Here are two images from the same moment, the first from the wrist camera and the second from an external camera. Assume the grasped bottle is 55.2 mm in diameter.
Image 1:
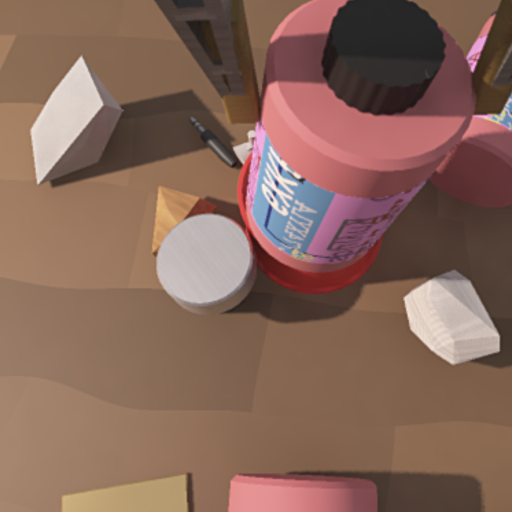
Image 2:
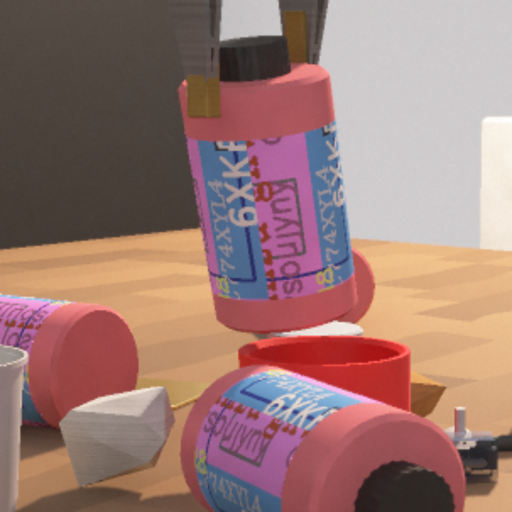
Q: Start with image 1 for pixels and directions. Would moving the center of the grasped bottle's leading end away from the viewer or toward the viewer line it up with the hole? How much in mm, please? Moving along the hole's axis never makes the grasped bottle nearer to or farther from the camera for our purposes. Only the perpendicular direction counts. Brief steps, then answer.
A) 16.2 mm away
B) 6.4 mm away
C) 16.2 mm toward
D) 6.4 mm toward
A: Image 1: lower end at (314, 207), hole at (312, 186)
Image 2: lower end at (287, 312), hole at (325, 349)
Let g be the gap along the axis, d the offset away from image 1's camera, and s the offset to the right in image 1
s ≈ 0.3 mm
In image 1 it looks -8.4 mm out along the axis: 0.45 g + 0.89 d = -8.4
In image 2 it looks 14.6 mm out along the axis: 0.98 g - 0.09 d - 0.15 s = 14.6
Solving: g = 13.5 mm, d = -16.2 mm
So: A

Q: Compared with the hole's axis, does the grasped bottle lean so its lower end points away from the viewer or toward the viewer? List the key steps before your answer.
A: Lower end at (314, 207)
50 mm back along its center line: (340, 147)
If it were straight, that would be at (311, 143)
The difference has a component of 3.6 px toward the viewer
At about 2.69 px/mm, that's 3.6 / 2.69 = 1.3 mm
Its top leans asin(1.3 / 50) = 1° that way, so its lower end points away from the viewer
So: Away

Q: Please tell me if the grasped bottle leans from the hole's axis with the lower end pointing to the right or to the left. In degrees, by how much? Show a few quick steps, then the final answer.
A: Lower end at (314, 207)
50 mm back along its center line: (340, 147)
If it were straight, that would be at (311, 143)
The difference has a component of 28.8 px to the right
At about 3.13 px/mm, that's 28.8 / 3.13 = 9.2 mm
Its top leans asin(9.2 / 50) = 11° that way, so its lower end points to the left
So: Left, 11 degrees
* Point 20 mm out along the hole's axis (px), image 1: (311, 164)
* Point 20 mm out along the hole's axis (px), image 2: (324, 298)
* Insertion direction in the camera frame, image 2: [-0.02, 0.96, 0.27]
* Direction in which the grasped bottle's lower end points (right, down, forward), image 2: [0.08, 0.90, 0.42]
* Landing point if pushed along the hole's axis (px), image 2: (288, 346)
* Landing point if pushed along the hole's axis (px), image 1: (314, 220)

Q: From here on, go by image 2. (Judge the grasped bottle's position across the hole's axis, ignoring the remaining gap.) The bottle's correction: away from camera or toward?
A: Toward the camera.

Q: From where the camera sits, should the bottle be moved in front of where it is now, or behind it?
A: in front

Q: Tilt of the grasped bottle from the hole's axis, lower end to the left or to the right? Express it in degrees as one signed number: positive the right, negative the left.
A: 7
